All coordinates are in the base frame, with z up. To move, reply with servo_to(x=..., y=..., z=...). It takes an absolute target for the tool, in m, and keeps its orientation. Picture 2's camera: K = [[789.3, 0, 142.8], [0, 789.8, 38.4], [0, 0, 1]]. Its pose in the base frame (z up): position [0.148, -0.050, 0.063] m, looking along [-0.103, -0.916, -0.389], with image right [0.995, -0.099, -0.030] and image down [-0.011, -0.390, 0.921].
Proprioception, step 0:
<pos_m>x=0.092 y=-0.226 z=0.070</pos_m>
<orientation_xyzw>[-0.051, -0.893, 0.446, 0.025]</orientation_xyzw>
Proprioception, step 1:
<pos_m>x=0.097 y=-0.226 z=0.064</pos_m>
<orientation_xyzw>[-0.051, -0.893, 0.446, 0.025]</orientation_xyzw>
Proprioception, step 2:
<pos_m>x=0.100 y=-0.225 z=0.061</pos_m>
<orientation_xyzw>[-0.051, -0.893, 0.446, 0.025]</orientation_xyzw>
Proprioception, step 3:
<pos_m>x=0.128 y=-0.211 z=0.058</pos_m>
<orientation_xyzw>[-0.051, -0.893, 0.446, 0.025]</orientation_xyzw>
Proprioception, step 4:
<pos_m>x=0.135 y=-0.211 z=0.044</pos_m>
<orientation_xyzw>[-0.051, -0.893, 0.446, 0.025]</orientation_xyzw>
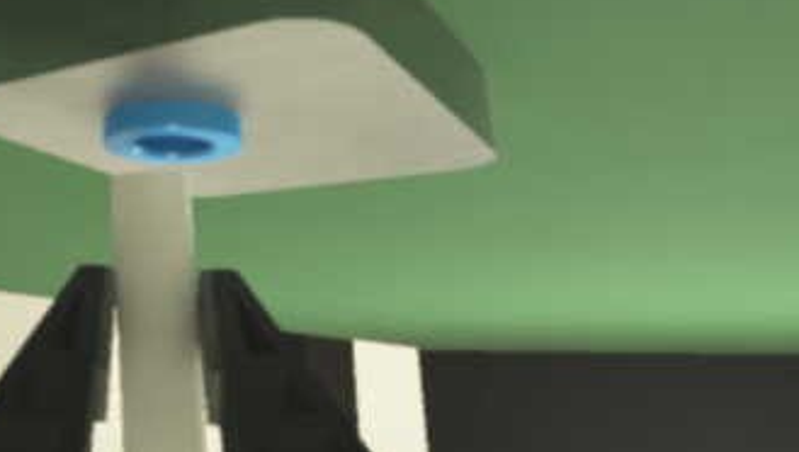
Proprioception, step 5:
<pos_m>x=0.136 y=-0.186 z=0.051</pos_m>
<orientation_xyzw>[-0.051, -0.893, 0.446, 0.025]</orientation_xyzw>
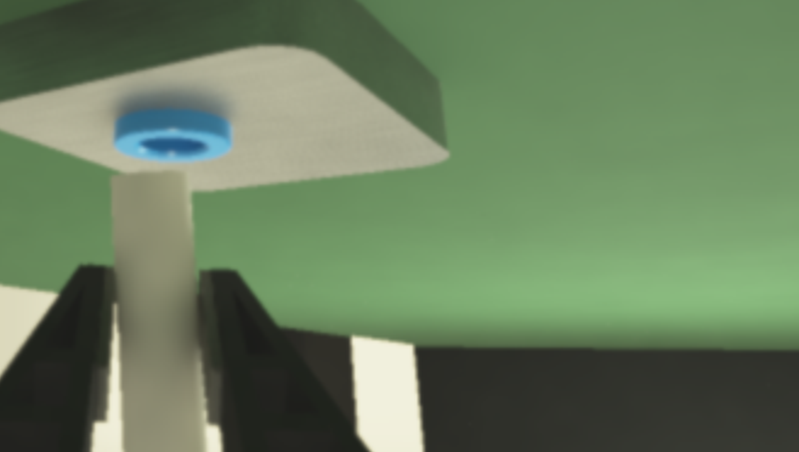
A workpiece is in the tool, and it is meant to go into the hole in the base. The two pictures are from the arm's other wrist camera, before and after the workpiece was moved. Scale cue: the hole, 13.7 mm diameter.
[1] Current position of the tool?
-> x=0.136 y=-0.186 z=0.051
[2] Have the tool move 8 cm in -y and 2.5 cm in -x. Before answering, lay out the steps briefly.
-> Now at x=0.136 y=-0.186 z=0.051
Move by x=-0.025 y=-0.080 z=0.000
x: 0.136 - 0.025 = 0.111
y: -0.186 - 0.080 = -0.266
z: 0.051 + 0.000 = 0.051
=> servo_to(x=0.111, y=-0.266, z=0.051)
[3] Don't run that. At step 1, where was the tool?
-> x=0.097 y=-0.226 z=0.064
